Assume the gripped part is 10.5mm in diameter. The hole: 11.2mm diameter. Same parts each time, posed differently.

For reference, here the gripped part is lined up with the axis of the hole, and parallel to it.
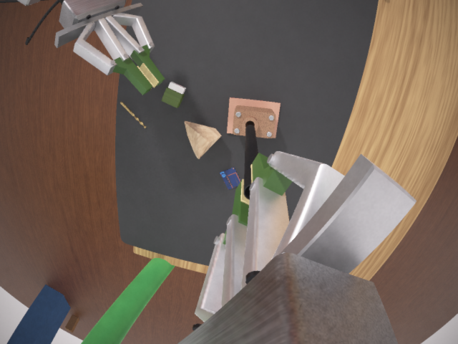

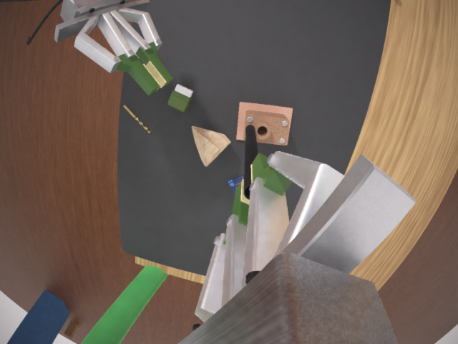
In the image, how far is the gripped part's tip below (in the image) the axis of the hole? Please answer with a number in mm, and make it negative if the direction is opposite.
-1.8

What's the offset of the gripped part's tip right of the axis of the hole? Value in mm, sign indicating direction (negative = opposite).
-13.5

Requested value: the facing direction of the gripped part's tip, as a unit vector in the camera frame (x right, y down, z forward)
[0.08, -0.43, 0.90]

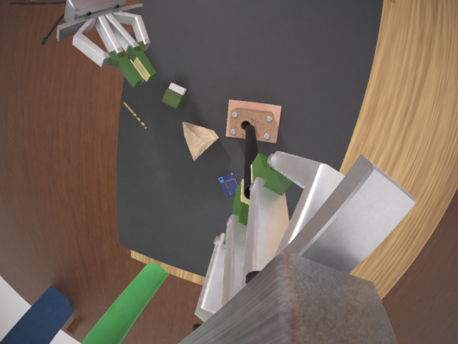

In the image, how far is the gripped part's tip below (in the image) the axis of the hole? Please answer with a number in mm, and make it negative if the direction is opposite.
2.9

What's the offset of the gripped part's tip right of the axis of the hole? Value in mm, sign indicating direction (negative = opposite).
5.6

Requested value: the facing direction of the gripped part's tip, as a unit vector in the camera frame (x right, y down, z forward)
[0.08, -0.43, 0.90]

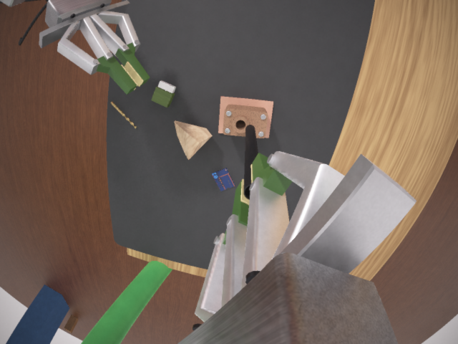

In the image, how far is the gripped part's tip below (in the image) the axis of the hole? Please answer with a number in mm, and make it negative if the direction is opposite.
2.8

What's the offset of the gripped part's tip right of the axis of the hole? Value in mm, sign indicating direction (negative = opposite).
10.8

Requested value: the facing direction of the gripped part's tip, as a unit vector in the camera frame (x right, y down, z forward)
[0.08, -0.43, 0.90]

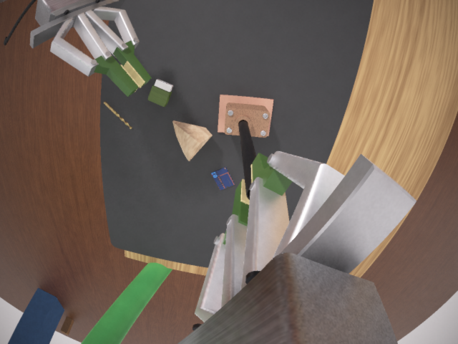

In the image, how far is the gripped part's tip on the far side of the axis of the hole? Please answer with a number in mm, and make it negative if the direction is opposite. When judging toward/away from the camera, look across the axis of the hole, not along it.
0.1

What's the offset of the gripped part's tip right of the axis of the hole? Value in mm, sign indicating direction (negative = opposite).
0.0

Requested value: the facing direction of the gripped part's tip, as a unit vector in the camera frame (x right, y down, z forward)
[0.01, -0.46, 0.89]

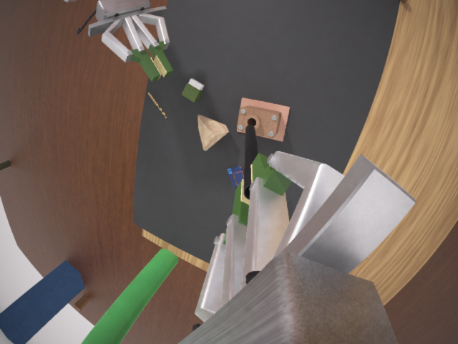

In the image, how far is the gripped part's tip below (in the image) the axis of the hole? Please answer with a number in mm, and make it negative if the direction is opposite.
3.5

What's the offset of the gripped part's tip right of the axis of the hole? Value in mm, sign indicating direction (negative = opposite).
5.1

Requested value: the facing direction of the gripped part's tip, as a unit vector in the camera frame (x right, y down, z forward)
[0.08, -0.43, 0.90]

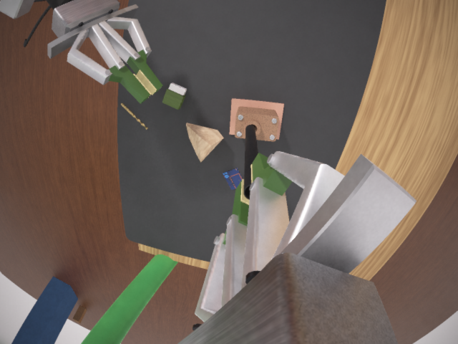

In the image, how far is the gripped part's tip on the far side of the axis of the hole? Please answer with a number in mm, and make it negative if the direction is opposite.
-3.1

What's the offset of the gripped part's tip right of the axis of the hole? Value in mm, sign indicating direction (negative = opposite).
-2.3

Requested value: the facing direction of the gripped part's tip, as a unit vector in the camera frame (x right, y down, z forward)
[0.08, -0.43, 0.90]

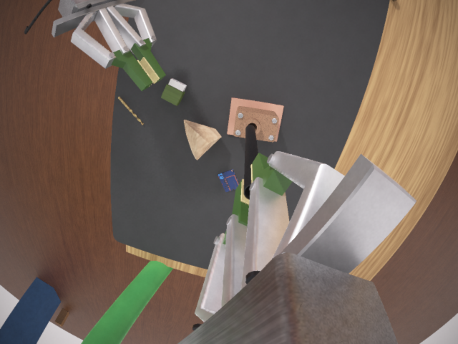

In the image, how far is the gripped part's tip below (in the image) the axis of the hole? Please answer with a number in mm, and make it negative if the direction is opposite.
-0.1

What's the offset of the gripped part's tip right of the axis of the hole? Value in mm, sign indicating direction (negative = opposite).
-2.2

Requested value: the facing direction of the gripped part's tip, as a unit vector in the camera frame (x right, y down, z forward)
[0.08, -0.43, 0.90]
